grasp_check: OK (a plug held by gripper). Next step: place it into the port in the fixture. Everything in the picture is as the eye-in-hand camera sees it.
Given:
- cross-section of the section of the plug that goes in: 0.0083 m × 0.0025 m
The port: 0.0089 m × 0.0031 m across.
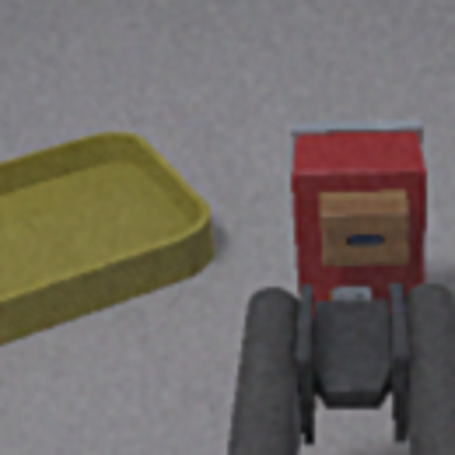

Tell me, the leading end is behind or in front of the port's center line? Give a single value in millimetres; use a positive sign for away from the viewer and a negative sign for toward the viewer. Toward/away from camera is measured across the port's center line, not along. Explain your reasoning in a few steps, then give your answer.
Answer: Leading end at (351, 291), port at (365, 240)
Gap along the axis ≈ 21.4 mm
Pushed straight in, it lands at (349, 236)
Its miss has a component of 4.5 px toward the viewer
Scale that way ≈ 3.69 px/mm
Offset = 4.5 / 3.69 = 1.2 mm
Final answer: -1.2
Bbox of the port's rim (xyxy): [345, 234, 384, 246]
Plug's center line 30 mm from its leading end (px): (353, 390)
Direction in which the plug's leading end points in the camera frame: [0.00, -0.55, 0.83]
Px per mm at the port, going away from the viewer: 3.7
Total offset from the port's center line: 3.7 mm
